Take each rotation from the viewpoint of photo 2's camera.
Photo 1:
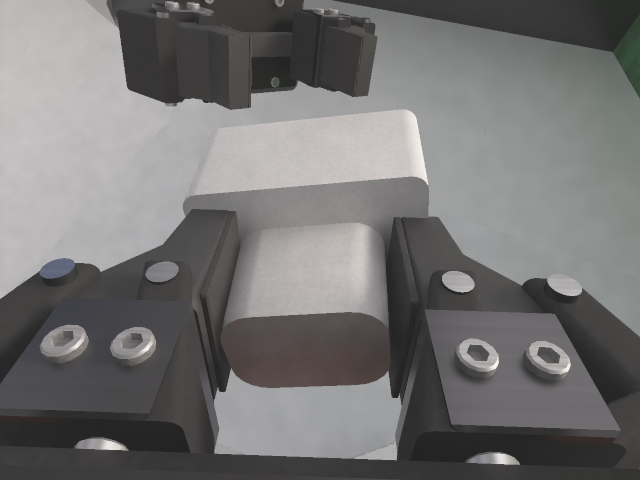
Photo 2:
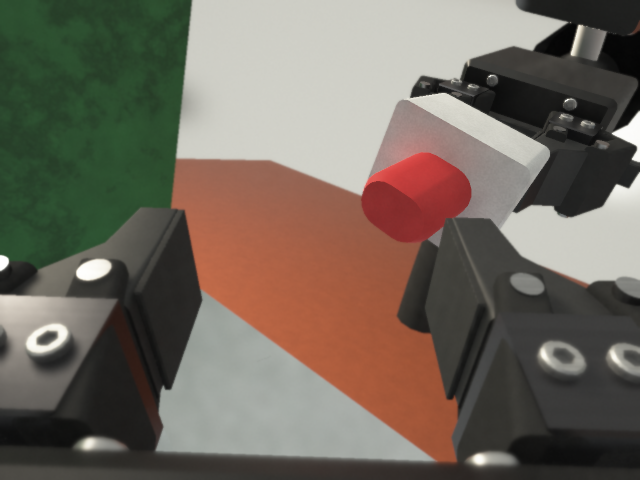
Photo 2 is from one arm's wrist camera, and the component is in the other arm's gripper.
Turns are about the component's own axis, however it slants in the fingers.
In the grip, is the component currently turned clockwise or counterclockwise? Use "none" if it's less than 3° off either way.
Clockwise
